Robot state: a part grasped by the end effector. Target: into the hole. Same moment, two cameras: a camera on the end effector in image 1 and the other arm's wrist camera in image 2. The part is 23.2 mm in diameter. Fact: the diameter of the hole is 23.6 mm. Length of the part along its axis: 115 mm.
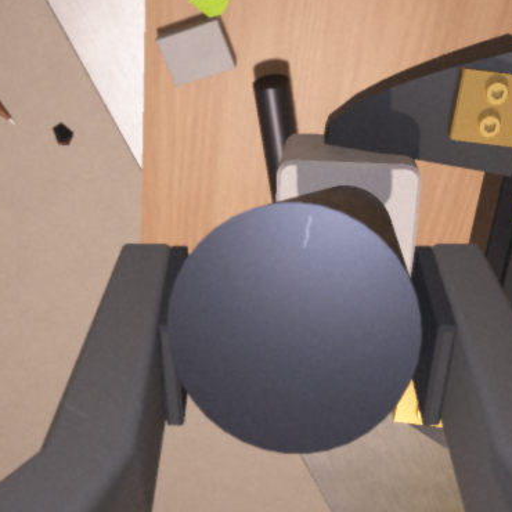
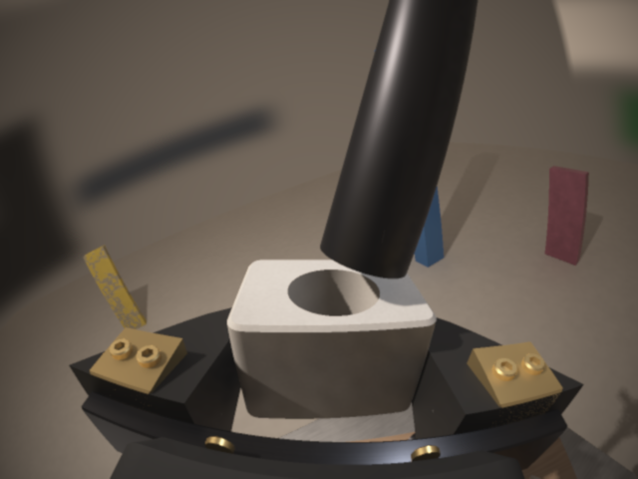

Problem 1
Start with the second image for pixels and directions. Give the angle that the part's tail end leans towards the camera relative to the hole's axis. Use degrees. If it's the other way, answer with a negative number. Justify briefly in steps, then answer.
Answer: If it were straight, the part would be seen about 67° from end-on
It's seen about 74° from end-on
Its tail end leans 74 - 67 = 7° away from the camera, so its tip points towards the camera
Final answer: -7
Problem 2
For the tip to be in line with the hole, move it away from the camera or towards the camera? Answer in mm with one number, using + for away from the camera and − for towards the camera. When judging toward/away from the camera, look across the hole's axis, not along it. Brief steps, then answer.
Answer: The second image: tip at [363, 258], hole at [333, 289]
The first image: tip at [344, 233], hole at [351, 251]
Let g be the gap along the axis, d the offset away from the second image's camera, and s the offset to the right in the second image
s ≈ 7.1 mm
In the second image it looks 8.1 mm out along the axis: 0.87 g + 0.5 d - 0.03 s = 8.1
In the first image it looks -1.4 mm across the axis (right is positive): -0.96 d + 0.27 s = -1.4
Solving: g = 7.6 mm, d = 3.5 mm
Final answer: -3.5
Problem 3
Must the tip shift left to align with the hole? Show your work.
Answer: Tip at [363, 258], hole at [333, 289]
Gap along the axis ≈ 7.6 mm
Pushed straight in, it lands at [361, 284]
Its miss has a component of 27.5 px right
Scale that way ≈ 3.85 px/mm
Offset = 27.5 / 3.85 = 7.1 mm
Final answer: Yes
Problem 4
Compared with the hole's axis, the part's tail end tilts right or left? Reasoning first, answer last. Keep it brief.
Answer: Tip at [363, 258]
50 mm back along its center line: [418, 69]
If it were straight, that would be at [371, 53]
The difference has a component of 50.3 px right
At about 4.17 px/mm, that's 50.3 / 4.17 = 12.1 mm
Its tail end leans asin(12.1 / 50) = 14° that way, so its tip points left
Final answer: Right
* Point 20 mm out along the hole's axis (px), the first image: [353, 282]
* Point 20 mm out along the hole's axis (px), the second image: [336, 213]
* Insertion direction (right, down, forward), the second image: [-0.01, 0.94, 0.34]
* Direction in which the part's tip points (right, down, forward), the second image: [-0.26, 0.93, 0.26]
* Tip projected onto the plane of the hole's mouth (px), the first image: [344, 223]
